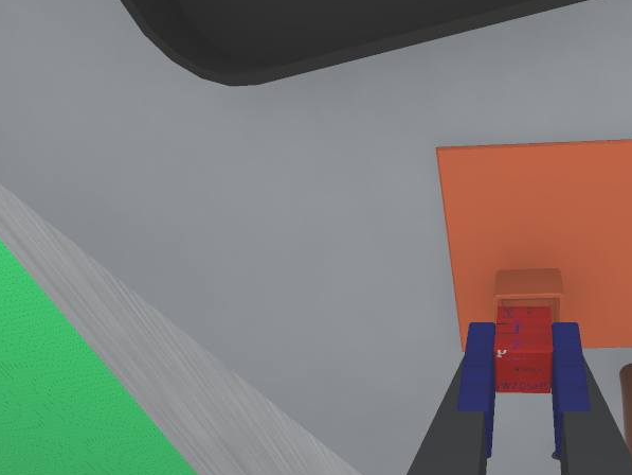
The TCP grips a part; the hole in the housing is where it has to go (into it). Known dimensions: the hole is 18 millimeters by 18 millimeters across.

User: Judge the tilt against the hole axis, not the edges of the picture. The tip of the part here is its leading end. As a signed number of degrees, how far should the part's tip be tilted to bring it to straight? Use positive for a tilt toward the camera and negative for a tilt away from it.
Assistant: -3°

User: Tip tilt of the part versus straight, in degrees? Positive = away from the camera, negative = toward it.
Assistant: -3°

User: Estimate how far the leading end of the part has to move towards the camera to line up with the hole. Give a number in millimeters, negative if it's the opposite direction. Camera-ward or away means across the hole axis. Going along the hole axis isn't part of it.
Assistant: -2
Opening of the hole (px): x=529, y=324
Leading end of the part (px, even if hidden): x=524, y=326
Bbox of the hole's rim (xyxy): [502, 301, 555, 346]
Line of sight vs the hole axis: 33 deg
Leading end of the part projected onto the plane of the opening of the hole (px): x=524, y=319
